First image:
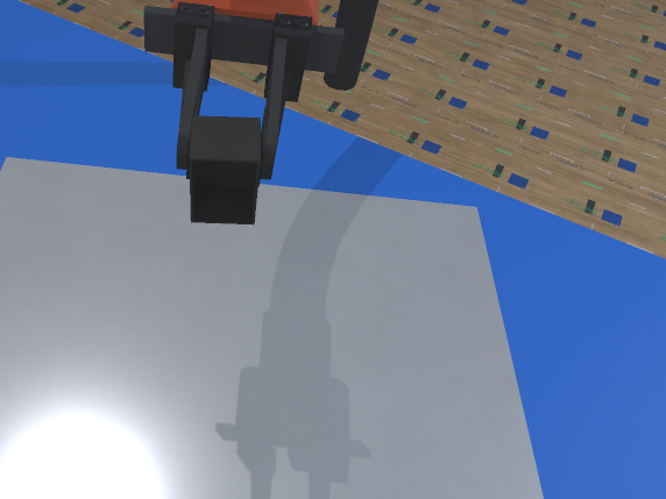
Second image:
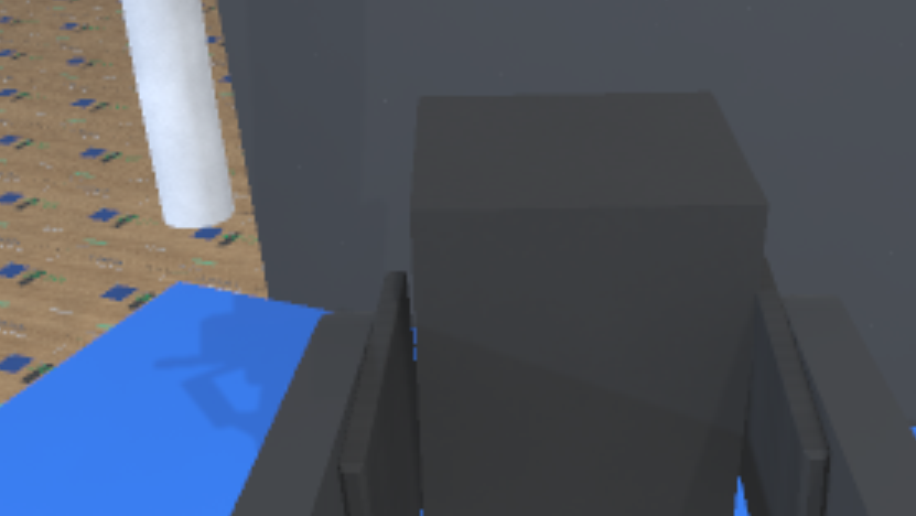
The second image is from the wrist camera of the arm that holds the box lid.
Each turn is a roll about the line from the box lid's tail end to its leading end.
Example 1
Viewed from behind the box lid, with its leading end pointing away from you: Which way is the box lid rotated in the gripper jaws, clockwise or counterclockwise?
clockwise
